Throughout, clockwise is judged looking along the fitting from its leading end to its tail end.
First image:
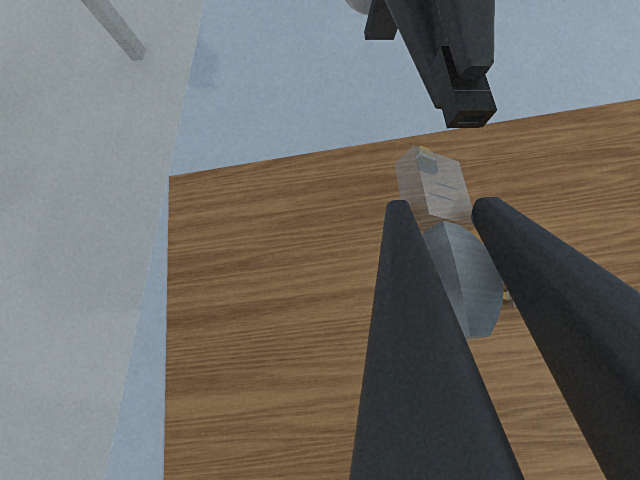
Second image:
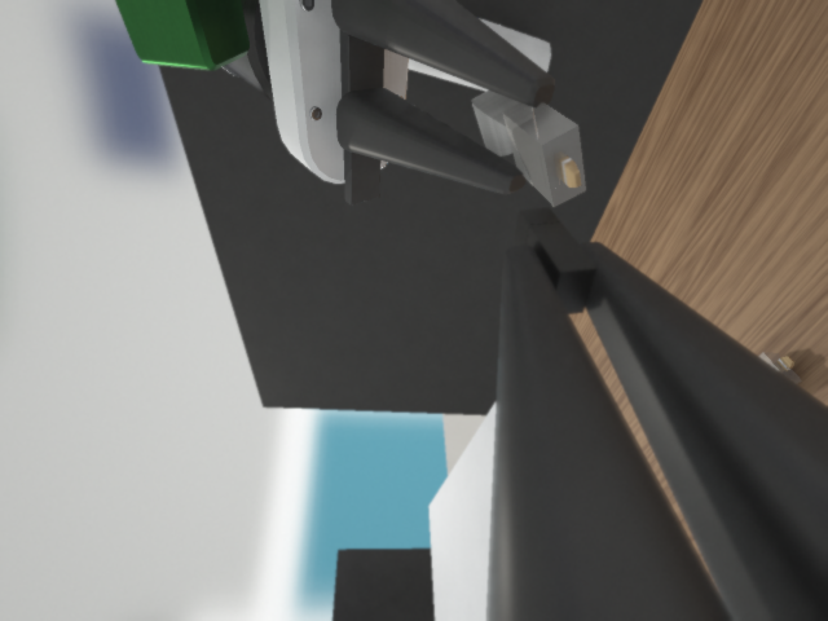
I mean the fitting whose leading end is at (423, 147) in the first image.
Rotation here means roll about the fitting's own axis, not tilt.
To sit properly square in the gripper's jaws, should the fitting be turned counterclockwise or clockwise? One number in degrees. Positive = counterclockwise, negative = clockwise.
-29

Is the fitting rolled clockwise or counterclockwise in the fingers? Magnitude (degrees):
29° counterclockwise
